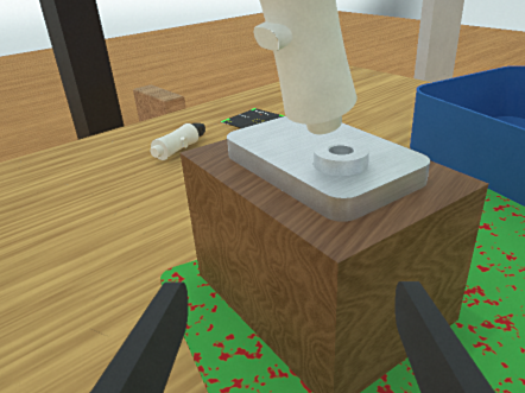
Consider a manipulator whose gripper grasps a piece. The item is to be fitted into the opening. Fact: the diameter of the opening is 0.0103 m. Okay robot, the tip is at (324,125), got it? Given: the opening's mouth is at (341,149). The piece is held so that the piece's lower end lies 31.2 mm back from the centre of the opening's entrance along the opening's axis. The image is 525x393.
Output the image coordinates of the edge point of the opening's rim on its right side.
(353,149)

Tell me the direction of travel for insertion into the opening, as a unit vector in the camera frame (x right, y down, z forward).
[0.03, 0.85, 0.52]

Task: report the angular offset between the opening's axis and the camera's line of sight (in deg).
66.4°

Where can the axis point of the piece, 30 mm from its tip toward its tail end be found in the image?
(301,17)

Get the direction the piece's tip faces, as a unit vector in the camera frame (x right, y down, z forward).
[0.23, 0.74, 0.64]

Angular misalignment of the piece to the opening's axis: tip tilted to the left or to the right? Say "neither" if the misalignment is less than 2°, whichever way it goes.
Right

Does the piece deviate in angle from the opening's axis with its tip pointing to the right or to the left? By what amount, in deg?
Right, 10.9°

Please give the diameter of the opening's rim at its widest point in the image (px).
25 px

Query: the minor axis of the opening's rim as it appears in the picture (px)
10 px

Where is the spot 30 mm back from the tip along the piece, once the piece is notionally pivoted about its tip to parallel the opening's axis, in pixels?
(326,8)

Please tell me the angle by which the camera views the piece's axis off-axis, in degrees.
59.7°

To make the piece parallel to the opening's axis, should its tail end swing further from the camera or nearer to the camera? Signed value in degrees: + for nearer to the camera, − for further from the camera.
-10.5

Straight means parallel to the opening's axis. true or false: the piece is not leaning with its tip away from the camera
false

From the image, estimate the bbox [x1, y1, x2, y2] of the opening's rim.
[328, 144, 353, 154]

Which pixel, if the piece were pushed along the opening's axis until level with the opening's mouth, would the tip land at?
(323,219)

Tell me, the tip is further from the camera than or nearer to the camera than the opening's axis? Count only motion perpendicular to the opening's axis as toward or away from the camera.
Nearer

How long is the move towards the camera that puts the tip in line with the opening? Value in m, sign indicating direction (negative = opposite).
-0.055
